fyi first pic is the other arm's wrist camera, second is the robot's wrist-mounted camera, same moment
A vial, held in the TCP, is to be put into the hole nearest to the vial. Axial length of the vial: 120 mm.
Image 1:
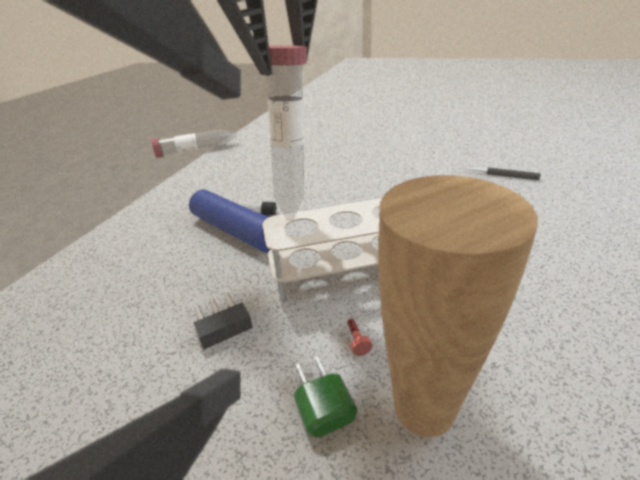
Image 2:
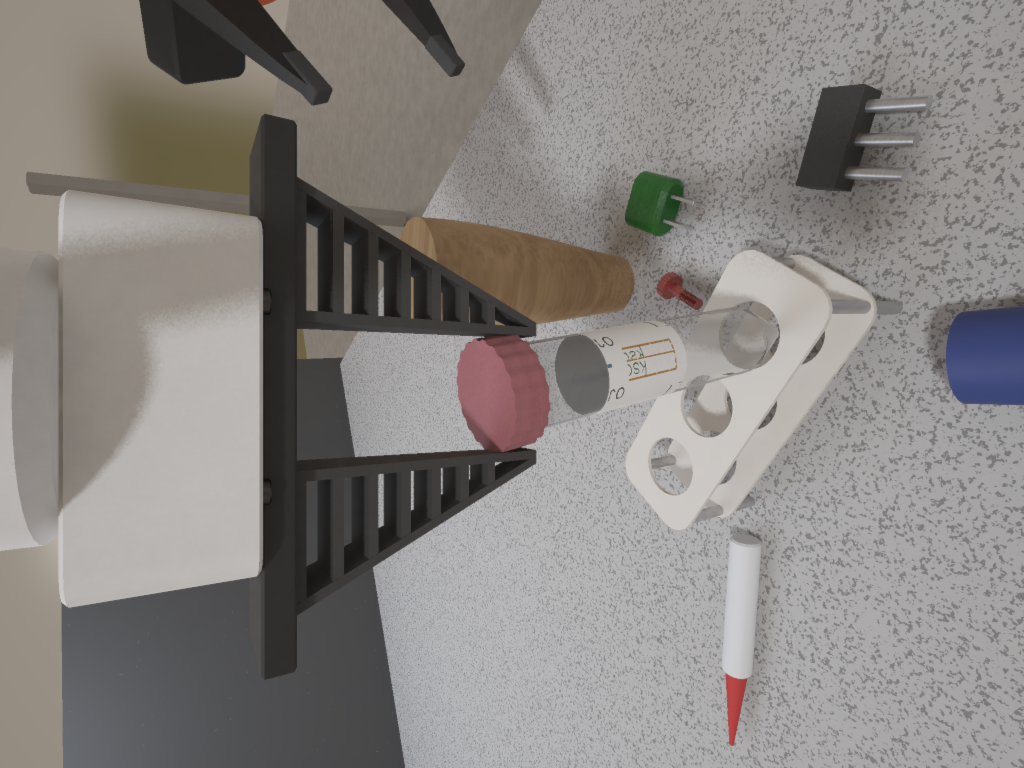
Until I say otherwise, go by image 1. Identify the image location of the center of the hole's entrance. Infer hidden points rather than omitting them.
(301, 227)
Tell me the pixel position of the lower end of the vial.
(290, 219)
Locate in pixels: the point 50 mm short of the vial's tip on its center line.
(287, 156)
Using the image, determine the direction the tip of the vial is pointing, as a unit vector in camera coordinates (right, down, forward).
[-0.01, 0.88, 0.48]
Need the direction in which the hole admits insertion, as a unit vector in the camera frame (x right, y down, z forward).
[0.06, 0.82, 0.56]
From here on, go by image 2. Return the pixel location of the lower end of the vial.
(771, 332)
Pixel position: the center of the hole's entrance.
(747, 335)
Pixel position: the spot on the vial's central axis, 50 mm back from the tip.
(677, 353)
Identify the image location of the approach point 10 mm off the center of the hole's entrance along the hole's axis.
(730, 335)
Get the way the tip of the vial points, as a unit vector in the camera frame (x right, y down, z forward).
[0.83, -0.18, 0.52]
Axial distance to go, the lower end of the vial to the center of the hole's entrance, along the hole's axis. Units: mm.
3 mm
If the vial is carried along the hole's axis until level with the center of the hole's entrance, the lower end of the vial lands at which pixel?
(775, 332)
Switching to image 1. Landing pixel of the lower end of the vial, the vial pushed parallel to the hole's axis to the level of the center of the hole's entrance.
(290, 222)
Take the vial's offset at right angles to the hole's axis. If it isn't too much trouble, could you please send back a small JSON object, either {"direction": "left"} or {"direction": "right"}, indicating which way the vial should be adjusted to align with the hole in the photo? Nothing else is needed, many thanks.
{"direction": "right"}
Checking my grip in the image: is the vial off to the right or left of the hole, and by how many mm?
Left, 8 mm
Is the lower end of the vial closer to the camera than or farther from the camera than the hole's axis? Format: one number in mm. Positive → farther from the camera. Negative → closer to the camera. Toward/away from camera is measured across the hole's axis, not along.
+8
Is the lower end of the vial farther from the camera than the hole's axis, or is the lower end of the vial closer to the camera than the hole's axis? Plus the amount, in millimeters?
Farther, 8 mm
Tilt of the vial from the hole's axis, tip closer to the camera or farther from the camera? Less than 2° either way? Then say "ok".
Closer
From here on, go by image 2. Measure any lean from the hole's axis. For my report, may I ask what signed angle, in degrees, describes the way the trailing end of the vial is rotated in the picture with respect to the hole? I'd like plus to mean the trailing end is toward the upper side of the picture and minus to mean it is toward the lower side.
-7°
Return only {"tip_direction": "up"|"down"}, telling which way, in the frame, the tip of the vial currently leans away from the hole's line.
{"tip_direction": "up"}
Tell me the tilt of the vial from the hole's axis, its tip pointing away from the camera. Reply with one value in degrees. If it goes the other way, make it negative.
+1
